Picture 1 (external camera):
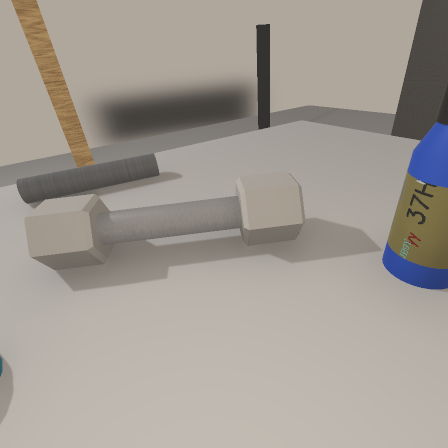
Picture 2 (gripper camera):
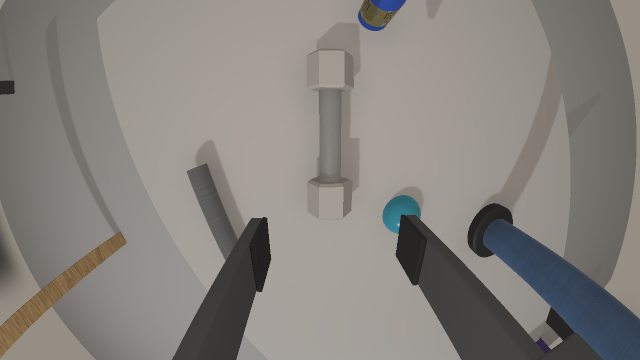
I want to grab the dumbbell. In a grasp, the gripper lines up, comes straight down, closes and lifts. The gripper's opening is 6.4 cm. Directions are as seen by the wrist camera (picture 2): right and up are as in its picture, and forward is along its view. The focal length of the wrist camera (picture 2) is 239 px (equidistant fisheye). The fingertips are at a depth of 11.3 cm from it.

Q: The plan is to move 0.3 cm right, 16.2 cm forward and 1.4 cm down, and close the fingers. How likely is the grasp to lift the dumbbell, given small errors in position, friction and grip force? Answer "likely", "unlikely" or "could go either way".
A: unlikely

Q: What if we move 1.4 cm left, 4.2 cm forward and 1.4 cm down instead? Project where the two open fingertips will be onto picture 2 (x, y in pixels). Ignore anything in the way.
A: [262, 243] and [357, 243]

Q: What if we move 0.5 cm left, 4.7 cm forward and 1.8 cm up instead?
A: [275, 196] and [369, 195]

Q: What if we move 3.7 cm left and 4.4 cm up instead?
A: [201, 150] and [325, 146]

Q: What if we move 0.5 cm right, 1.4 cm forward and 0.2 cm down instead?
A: [283, 236] and [398, 233]

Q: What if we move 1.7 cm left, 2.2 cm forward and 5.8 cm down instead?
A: [256, 314] and [355, 314]

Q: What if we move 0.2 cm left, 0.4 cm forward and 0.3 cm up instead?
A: [266, 230] and [391, 228]

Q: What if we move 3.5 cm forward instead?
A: [280, 225] and [381, 223]

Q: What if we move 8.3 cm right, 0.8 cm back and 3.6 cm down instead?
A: [431, 303] and [514, 281]
